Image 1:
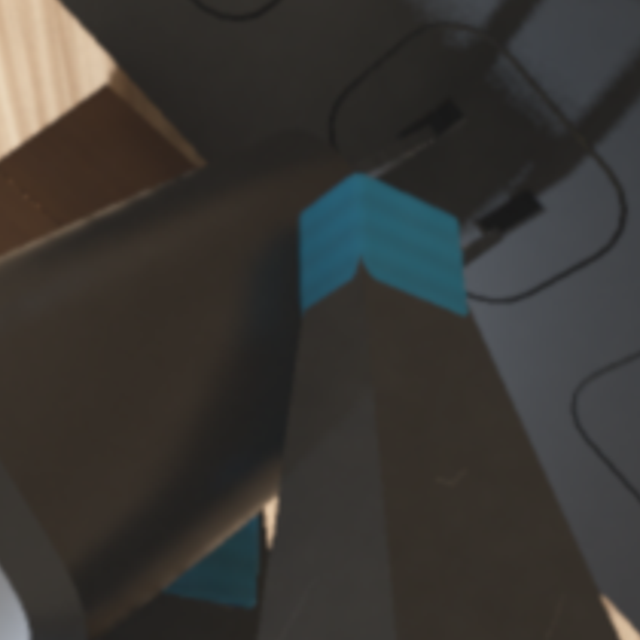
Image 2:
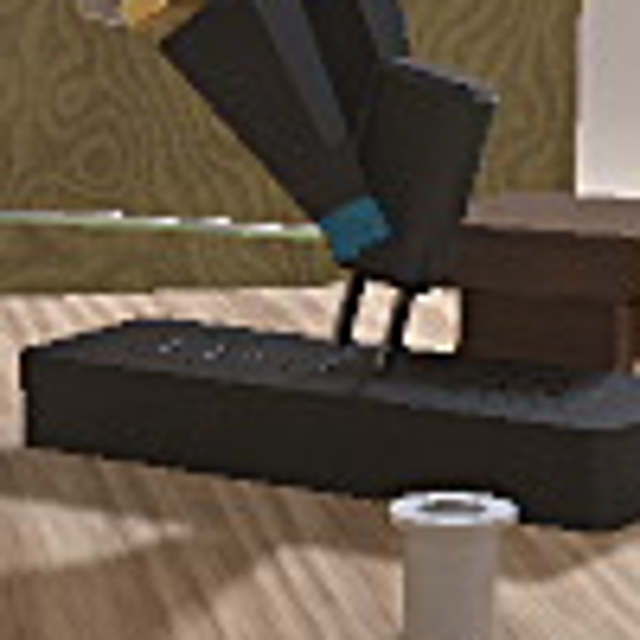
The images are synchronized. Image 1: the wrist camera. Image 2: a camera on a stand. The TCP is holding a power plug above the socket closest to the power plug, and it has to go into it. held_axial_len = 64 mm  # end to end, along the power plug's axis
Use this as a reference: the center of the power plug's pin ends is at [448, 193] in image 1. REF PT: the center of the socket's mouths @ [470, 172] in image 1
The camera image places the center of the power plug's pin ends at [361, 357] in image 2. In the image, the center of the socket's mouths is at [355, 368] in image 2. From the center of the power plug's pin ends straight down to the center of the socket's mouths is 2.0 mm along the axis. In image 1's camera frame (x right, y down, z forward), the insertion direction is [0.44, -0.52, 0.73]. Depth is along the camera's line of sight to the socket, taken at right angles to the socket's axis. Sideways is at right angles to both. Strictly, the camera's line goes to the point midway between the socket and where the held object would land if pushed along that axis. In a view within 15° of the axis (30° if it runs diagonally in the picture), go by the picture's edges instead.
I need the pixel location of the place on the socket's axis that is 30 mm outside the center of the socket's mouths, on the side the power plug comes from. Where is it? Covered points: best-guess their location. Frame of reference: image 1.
[361, 335]

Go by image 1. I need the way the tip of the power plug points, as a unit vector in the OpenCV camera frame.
[0.65, -0.37, 0.66]

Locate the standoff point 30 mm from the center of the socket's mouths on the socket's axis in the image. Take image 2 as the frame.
[356, 231]

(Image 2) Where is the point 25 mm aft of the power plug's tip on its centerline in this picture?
[391, 247]

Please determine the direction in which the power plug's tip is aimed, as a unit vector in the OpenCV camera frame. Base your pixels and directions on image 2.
[-0.25, 0.89, 0.38]

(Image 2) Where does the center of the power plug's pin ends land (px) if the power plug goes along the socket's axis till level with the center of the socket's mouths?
[361, 366]

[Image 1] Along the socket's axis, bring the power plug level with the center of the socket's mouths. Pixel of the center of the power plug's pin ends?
[454, 184]

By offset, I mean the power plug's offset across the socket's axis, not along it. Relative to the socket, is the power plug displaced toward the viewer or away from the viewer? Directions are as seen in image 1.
Away from the viewer

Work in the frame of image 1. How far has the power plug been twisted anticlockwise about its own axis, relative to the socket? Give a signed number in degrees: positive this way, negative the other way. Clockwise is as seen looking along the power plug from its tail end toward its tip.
0

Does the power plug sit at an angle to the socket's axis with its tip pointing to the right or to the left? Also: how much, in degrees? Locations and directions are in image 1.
15 deg right

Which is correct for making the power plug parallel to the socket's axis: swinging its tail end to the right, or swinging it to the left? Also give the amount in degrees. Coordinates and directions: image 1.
15 deg right

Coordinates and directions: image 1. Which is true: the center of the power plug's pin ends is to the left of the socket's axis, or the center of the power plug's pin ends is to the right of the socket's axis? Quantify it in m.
0.001 m left

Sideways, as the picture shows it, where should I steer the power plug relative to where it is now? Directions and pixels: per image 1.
Further right

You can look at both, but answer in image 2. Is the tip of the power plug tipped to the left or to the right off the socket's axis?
Left
